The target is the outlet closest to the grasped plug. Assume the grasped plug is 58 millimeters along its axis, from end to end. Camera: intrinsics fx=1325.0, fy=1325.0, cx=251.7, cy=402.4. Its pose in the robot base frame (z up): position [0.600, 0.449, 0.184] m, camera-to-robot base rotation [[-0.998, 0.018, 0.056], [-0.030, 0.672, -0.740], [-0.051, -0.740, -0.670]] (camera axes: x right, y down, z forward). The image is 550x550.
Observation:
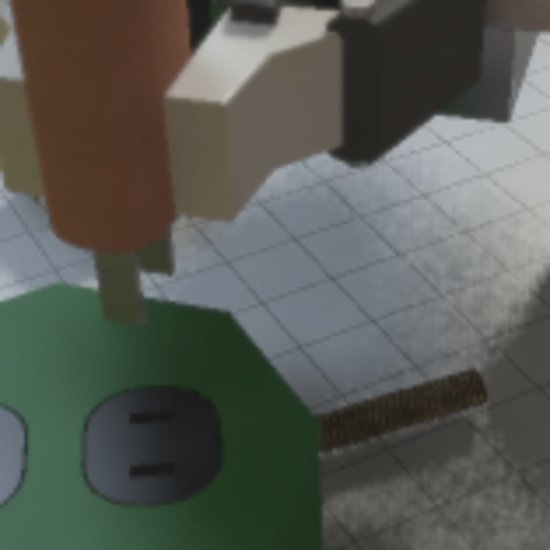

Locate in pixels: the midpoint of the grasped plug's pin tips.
[140, 296]
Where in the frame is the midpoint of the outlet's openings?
[151, 443]
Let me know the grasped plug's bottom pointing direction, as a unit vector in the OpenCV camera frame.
[0.05, 0.74, 0.67]
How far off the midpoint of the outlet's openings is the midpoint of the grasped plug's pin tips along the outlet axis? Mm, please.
29 mm
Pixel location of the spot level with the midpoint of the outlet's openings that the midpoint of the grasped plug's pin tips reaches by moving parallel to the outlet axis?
[158, 432]
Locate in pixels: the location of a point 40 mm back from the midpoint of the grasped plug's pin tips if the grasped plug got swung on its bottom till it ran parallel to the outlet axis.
[108, 57]
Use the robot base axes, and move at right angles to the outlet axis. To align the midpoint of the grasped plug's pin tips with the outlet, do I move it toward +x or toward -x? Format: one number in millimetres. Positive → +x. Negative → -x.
1
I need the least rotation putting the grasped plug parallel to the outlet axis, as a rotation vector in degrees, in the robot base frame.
[0, 0, 0]
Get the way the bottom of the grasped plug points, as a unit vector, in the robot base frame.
[0.00, 0.00, -1.00]
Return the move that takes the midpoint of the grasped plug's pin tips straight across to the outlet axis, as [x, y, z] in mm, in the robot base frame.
[1.0, 2.4, 0.0]
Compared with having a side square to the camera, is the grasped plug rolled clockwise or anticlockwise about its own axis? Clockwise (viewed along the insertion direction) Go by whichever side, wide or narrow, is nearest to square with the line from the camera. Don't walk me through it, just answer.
Clockwise
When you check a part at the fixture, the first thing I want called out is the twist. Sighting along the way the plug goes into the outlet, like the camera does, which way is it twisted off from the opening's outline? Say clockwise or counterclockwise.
clockwise
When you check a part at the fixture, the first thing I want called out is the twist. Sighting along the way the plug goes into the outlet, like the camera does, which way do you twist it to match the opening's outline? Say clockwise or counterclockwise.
counterclockwise
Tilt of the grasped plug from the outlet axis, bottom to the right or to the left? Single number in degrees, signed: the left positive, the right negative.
0
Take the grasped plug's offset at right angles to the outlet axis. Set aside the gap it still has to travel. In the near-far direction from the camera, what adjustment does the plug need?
Move it nearer the camera.
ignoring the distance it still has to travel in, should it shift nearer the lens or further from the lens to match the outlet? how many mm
nearer the lens, 2 mm
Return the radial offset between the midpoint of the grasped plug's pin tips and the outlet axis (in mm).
3 mm
